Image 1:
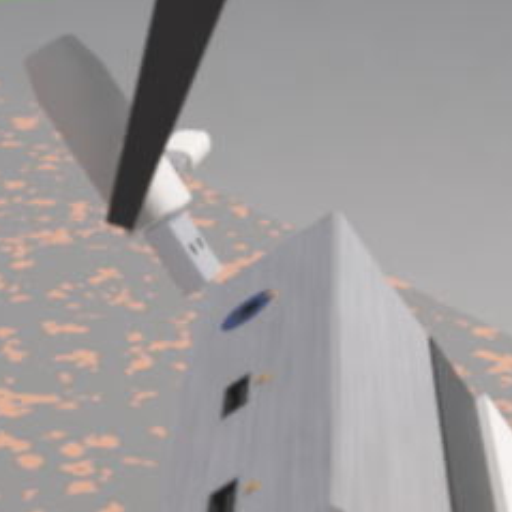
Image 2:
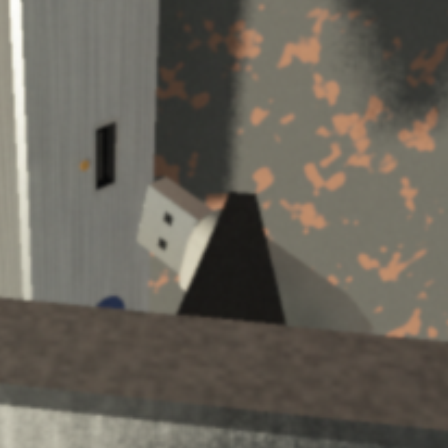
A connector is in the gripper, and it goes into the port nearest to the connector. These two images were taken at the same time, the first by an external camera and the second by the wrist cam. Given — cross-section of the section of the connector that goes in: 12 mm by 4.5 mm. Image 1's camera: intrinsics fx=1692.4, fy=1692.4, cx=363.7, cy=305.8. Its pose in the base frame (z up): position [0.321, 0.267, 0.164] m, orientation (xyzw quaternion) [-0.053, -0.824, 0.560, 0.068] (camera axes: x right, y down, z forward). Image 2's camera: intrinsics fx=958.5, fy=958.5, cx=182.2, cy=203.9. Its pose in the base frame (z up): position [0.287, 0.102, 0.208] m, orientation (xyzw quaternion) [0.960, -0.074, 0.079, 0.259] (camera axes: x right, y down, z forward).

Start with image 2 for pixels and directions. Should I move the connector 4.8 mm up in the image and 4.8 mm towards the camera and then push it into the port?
No. That move goes the wrong way. Tilt the connector's back end 9° up in the image and 6° towards the camera, pivoting on its leading end. Shift the connector 4.8 mm up in the image and 4.8 mm away from the camera. Then slide it straight in.
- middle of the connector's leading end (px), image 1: (204, 283)
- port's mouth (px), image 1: (235, 396)
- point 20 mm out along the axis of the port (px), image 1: (161, 298)
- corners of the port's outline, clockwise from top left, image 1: (225, 388), (250, 372), (246, 404), (220, 420)
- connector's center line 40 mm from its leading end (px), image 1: (59, 64)
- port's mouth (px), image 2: (105, 156)
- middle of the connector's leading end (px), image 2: (150, 208)
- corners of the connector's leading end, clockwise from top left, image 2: (147, 184), (166, 175), (153, 232), (135, 241)
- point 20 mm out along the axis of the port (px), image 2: (187, 194)
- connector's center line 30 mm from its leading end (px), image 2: (287, 310)
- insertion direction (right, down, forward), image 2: [-0.74, -0.36, 0.57]
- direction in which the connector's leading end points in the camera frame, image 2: [-0.71, -0.52, 0.48]
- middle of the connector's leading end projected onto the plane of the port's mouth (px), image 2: (78, 172)
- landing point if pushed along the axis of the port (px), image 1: (270, 371)
